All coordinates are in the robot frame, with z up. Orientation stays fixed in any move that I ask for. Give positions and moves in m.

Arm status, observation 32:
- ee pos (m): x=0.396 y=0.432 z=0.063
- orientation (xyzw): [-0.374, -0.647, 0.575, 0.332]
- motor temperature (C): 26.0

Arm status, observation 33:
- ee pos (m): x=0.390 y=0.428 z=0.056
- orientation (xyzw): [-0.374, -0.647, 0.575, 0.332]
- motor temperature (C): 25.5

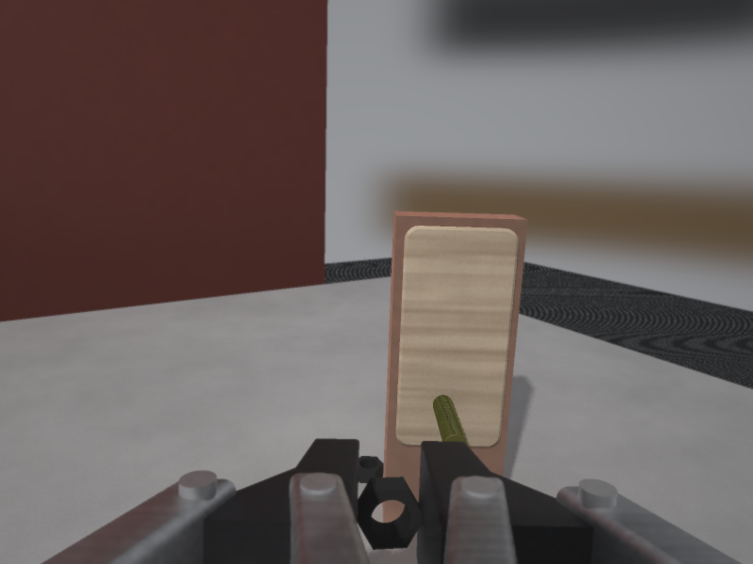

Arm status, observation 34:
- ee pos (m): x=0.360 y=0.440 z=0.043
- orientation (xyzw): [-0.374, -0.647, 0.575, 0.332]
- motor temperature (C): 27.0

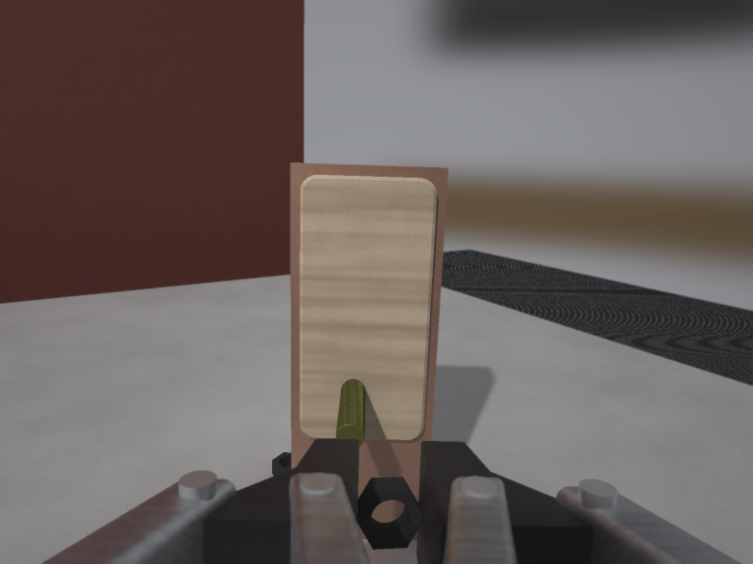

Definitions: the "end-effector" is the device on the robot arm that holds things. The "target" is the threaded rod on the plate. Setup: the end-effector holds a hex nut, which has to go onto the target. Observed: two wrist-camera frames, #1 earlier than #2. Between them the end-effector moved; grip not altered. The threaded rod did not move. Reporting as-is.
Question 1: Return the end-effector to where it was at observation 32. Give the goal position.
x=0.396 y=0.432 z=0.063

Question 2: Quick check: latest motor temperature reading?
27.0 C
